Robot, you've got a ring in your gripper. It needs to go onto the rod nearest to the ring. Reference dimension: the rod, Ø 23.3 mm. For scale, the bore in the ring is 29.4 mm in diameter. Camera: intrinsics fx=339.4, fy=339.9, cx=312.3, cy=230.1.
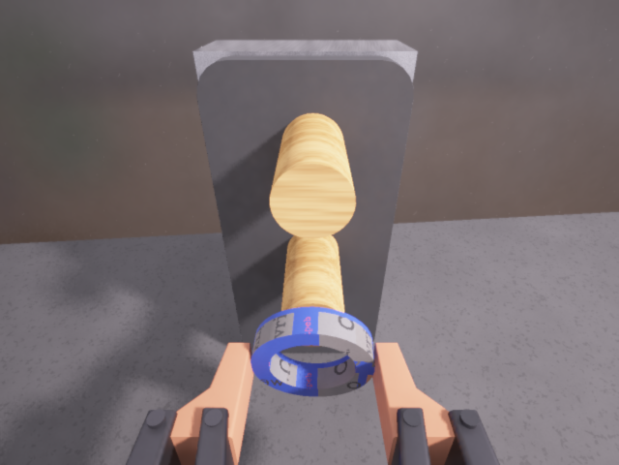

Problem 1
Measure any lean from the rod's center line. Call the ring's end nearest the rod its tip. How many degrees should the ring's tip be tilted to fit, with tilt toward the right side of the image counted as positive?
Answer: -2.4°

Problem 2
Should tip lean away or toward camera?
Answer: away

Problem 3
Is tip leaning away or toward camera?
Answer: toward

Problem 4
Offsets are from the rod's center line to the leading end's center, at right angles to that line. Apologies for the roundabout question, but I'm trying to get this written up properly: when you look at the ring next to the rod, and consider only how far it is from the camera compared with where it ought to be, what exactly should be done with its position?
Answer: Move it closer to the camera

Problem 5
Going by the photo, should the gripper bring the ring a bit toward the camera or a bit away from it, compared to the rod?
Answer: A bit toward the camera, 5.9 mm.

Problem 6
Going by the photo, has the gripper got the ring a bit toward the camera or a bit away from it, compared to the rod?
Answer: A bit away from the camera, 5.9 mm.
